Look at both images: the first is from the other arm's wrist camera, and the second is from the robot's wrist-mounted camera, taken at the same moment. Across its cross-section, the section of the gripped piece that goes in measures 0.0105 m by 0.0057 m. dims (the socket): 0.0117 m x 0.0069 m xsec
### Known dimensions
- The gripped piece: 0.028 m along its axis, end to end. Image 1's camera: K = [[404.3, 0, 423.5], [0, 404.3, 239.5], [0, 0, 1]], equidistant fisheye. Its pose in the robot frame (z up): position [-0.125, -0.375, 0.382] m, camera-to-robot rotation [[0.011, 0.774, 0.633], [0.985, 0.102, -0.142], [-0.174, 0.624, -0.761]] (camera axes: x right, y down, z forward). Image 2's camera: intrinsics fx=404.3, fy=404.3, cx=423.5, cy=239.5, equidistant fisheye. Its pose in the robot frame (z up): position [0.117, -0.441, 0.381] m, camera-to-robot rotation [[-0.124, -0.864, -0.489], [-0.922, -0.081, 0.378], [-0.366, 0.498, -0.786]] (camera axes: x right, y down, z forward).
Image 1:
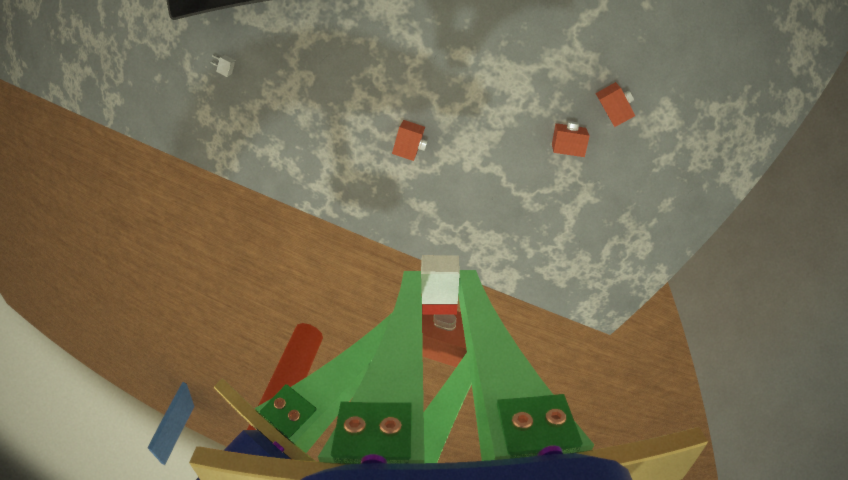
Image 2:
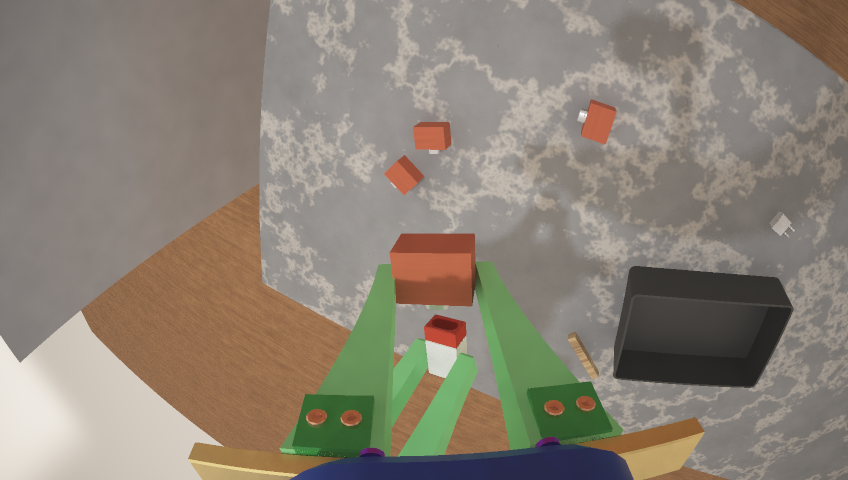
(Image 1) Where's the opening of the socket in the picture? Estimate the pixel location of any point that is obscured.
[439, 305]

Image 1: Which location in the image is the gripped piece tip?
[445, 316]

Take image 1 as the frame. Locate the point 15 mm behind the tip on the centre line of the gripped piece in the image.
[444, 333]

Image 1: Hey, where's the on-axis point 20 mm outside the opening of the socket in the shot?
[439, 330]

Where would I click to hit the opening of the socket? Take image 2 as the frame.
[444, 323]

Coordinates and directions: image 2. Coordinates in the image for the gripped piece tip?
[438, 306]

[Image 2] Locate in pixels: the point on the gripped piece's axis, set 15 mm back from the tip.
[435, 273]

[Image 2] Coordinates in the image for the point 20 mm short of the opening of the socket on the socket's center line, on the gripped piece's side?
[441, 282]

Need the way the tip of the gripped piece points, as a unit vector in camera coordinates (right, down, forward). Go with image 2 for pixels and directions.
[0.08, 0.92, 0.39]

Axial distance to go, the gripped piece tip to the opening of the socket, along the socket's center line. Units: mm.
8 mm

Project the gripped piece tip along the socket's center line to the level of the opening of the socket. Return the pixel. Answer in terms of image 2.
[439, 322]

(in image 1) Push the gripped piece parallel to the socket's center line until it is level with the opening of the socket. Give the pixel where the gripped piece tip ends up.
[445, 306]

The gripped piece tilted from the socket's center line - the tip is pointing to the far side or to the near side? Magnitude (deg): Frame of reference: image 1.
2 degrees to the near side

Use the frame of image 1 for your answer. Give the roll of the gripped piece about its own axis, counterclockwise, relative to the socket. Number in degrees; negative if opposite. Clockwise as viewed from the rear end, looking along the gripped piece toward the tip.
19

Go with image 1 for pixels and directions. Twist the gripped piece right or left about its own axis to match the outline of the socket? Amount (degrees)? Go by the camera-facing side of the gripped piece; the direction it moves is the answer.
19 degrees right

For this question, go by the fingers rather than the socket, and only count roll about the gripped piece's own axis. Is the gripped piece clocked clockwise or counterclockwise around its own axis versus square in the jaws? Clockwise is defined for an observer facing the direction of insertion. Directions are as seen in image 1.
clockwise

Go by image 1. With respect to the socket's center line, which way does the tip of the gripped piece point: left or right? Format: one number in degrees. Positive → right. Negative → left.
0

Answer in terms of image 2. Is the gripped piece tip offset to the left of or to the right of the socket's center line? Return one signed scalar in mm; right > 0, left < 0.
-2

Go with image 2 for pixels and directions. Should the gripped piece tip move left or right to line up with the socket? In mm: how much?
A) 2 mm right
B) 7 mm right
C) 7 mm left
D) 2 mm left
A
